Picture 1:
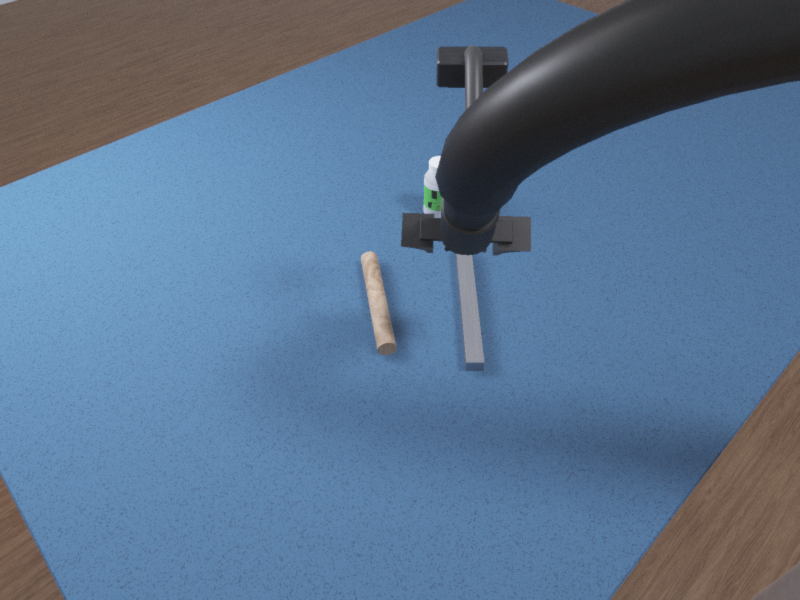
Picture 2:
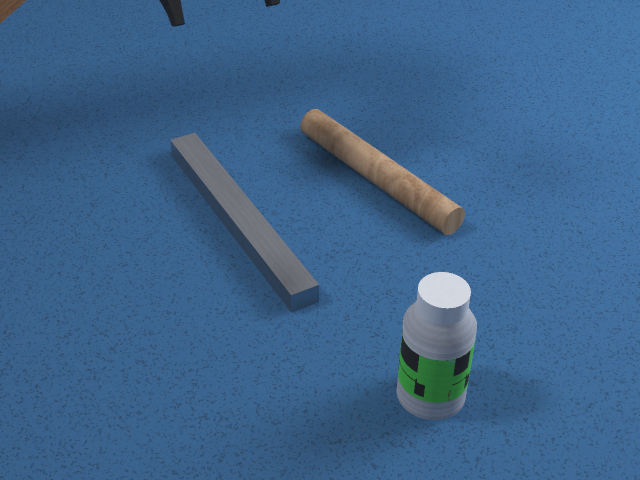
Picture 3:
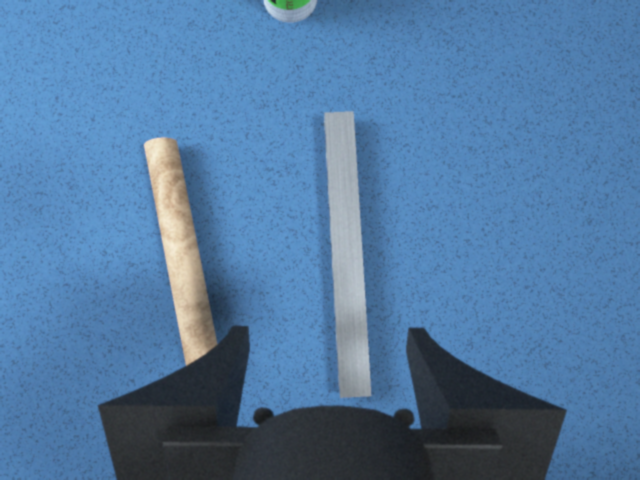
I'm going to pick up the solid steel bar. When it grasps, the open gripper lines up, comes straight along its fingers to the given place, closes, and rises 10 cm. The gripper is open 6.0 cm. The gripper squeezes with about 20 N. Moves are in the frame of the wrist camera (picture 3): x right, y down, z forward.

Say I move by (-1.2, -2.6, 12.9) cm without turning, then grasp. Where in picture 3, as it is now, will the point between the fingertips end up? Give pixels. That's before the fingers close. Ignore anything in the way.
(307, 257)

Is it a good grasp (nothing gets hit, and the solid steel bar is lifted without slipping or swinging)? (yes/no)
no
